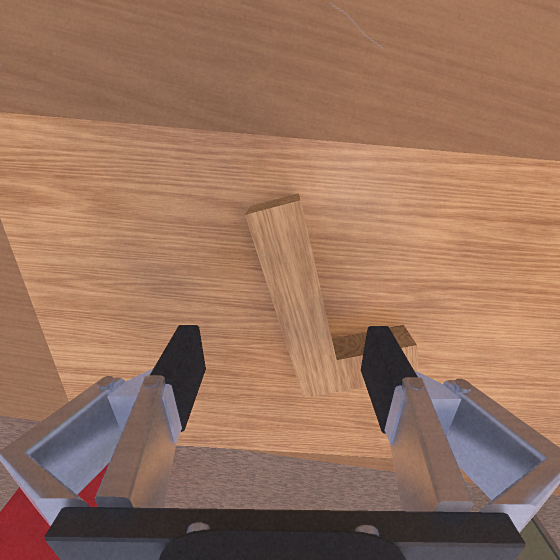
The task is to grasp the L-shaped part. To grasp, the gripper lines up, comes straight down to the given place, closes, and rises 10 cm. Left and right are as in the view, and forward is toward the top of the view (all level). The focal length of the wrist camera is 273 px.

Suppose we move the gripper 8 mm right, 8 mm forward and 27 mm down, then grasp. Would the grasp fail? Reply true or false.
true

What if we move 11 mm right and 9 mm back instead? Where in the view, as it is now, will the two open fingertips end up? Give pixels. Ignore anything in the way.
[227, 363] and [383, 364]

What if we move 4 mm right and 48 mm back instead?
[222, 417] and [359, 419]
